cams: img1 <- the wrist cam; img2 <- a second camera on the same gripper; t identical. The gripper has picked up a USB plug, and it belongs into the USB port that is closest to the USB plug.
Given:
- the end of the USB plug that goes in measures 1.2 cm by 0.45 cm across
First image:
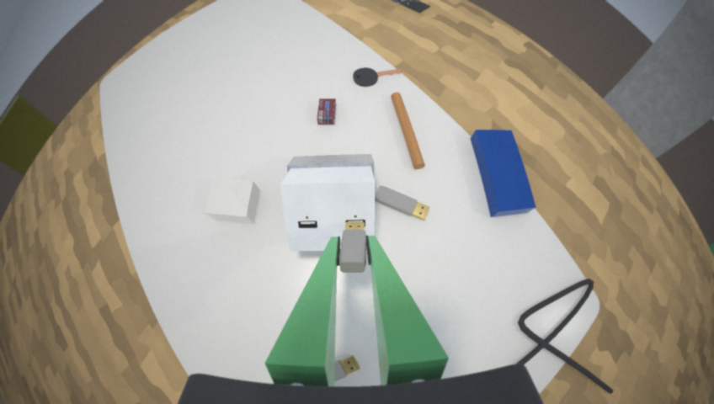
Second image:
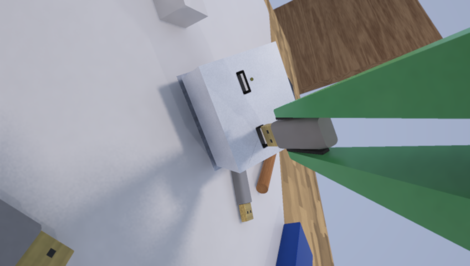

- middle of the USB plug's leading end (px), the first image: (354, 225)
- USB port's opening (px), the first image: (355, 223)
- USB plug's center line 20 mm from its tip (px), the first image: (353, 241)
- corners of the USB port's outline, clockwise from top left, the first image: (345, 220), (365, 219), (365, 226), (346, 227)
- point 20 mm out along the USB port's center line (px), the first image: (356, 239)
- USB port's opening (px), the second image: (263, 136)
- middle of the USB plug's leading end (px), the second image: (267, 135)
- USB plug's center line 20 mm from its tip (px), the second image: (288, 133)
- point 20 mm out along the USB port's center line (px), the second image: (284, 136)
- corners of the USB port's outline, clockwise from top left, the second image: (255, 127), (263, 124), (270, 144), (263, 148)
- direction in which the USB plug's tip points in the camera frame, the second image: [-0.41, 0.05, 0.91]
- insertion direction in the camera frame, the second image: [-0.43, 0.00, 0.90]
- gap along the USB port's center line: 3.6 mm
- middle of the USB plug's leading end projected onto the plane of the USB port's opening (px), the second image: (263, 135)
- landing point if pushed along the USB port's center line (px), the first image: (354, 222)
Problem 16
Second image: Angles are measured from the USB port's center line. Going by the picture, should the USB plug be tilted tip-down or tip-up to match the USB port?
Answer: tip-up
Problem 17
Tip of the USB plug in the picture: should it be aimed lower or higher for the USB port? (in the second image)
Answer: higher
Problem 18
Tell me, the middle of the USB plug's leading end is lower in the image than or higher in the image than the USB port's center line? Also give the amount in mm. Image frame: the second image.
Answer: 0.7 mm higher
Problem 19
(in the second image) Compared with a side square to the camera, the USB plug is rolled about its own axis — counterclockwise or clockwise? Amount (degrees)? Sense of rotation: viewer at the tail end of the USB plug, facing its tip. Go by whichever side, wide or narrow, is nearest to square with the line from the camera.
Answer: 20° counterclockwise
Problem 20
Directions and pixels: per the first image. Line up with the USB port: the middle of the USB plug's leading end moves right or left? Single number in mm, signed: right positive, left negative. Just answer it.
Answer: 0.4
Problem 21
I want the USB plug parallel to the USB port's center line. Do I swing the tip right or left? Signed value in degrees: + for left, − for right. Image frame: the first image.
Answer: 3
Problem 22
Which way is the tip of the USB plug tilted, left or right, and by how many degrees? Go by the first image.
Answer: Right, 3 degrees
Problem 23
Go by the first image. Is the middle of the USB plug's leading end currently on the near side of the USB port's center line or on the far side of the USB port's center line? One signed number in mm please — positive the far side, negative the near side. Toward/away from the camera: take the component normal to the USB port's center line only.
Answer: -0.7
